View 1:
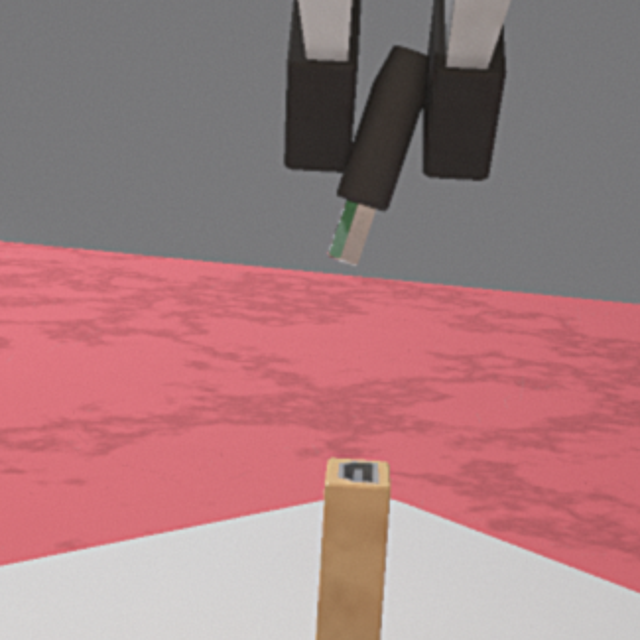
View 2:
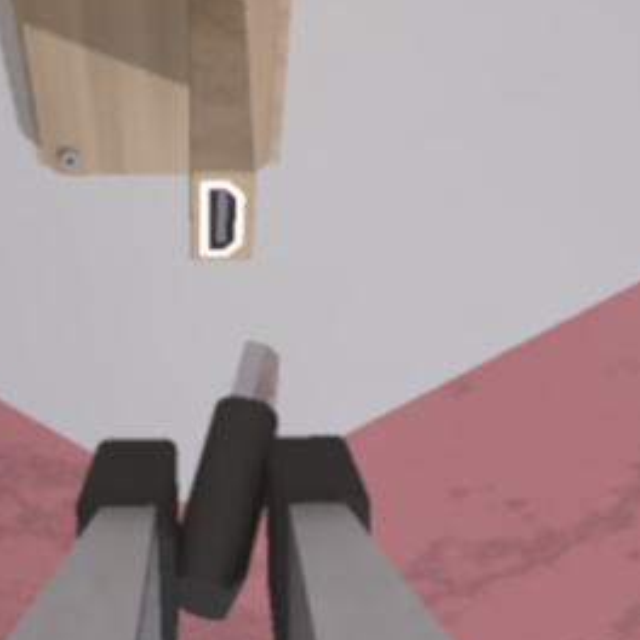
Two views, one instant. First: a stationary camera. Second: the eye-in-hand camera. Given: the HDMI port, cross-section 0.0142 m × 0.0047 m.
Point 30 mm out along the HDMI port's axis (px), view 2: [226, 372]
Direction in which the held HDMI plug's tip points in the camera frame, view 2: [0.26, -0.79, 0.56]
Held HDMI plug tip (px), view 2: [262, 373]
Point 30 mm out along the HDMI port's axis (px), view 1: [370, 284]
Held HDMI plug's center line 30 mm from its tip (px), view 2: [206, 579]
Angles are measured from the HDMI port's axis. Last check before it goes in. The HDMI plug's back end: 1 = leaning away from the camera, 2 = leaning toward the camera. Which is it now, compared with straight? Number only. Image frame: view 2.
1
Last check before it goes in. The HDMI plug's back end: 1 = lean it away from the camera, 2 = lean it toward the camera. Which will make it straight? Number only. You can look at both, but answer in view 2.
2
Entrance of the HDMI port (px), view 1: [358, 471]
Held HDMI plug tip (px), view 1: [341, 260]
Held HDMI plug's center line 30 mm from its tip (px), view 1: [405, 70]
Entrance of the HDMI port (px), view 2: [221, 219]
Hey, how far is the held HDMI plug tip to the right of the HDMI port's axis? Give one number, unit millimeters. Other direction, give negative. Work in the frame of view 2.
5
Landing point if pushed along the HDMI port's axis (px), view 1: [328, 476]
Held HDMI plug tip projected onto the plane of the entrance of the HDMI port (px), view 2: [252, 196]
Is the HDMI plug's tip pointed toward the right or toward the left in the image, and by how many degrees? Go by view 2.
Toward the right, 15°
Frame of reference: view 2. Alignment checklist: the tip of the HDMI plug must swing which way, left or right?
left
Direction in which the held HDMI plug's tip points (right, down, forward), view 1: [-0.31, 0.94, 0.12]
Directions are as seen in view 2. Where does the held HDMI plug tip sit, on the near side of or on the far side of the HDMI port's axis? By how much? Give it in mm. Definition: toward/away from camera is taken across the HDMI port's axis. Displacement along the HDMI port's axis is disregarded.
Near side, 5 mm
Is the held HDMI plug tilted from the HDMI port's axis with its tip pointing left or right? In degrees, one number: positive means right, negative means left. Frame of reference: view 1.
-15
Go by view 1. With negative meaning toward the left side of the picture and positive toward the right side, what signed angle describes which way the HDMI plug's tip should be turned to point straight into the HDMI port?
+15°
